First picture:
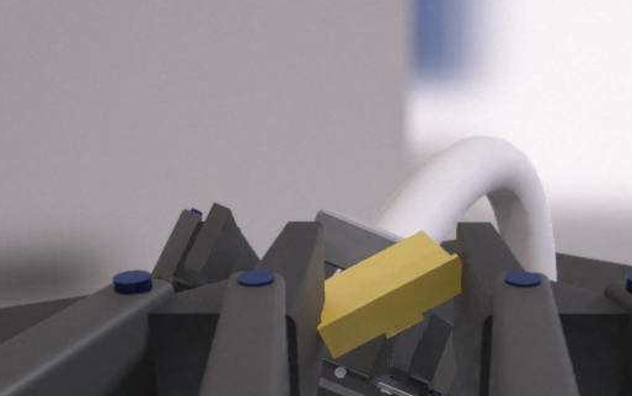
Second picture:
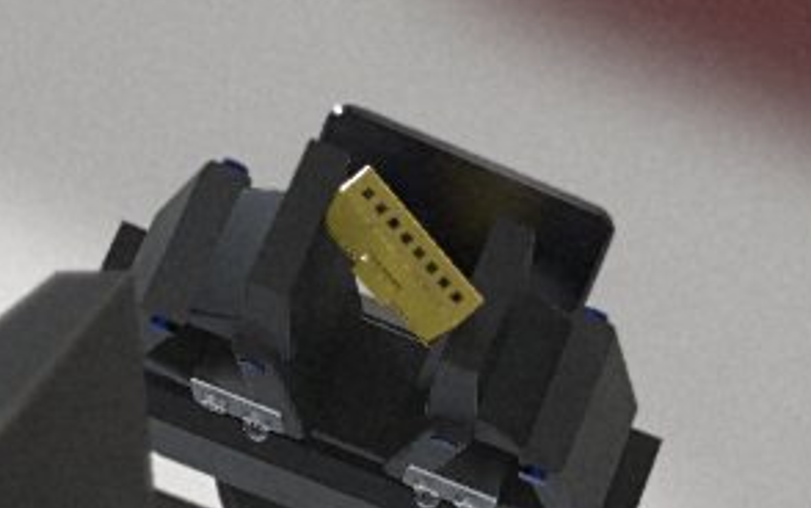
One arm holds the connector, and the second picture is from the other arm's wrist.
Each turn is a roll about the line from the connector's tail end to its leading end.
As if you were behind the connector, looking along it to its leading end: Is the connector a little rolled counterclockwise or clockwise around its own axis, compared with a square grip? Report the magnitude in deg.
27 degrees counterclockwise
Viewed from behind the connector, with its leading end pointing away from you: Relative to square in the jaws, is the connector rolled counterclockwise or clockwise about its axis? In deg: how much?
27 degrees counterclockwise
